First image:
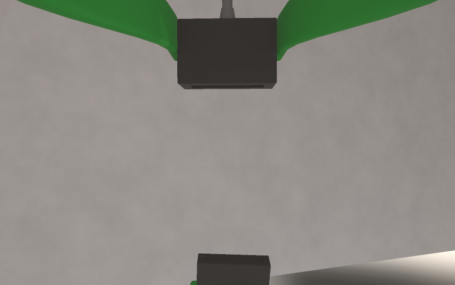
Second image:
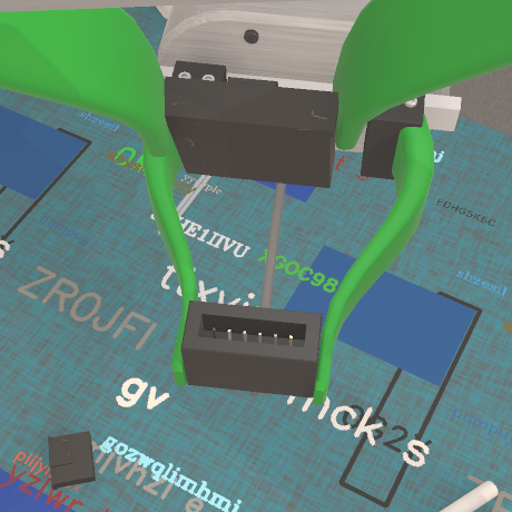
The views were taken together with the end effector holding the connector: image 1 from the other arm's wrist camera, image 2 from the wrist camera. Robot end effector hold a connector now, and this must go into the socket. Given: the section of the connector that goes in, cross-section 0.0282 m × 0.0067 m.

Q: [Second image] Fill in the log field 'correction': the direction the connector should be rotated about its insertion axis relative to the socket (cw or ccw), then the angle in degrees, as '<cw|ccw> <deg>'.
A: ccw 3
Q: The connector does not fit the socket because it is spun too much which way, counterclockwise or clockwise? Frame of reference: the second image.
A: clockwise
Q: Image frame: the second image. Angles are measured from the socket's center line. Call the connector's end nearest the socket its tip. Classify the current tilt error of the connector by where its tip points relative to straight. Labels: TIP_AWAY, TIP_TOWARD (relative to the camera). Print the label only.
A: TIP_AWAY
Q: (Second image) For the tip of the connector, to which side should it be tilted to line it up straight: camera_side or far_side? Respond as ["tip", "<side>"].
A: ["tip", "camera_side"]
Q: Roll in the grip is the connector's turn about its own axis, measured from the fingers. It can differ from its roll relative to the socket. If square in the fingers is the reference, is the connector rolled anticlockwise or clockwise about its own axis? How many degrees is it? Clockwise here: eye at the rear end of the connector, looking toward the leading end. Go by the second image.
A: Clockwise, 11°
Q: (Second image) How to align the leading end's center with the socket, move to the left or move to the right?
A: Left
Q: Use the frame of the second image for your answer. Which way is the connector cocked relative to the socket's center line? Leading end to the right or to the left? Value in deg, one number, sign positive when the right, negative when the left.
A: 5
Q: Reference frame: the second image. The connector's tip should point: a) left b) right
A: a
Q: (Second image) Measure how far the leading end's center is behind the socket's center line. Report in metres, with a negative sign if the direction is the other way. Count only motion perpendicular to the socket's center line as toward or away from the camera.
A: 0.0005
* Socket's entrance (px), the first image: (227, 86)
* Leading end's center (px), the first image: (233, 259)
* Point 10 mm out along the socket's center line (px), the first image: (227, 112)
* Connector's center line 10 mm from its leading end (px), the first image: (232, 280)
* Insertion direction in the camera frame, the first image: [0.00, -1.00, -0.02]
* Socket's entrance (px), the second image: (252, 330)
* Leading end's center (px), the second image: (260, 165)
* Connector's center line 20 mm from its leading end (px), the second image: (250, 114)
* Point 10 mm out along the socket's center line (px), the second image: (251, 312)
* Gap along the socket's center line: 0.0672 m
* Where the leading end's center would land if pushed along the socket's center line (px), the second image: (261, 328)
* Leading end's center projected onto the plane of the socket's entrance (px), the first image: (233, 86)
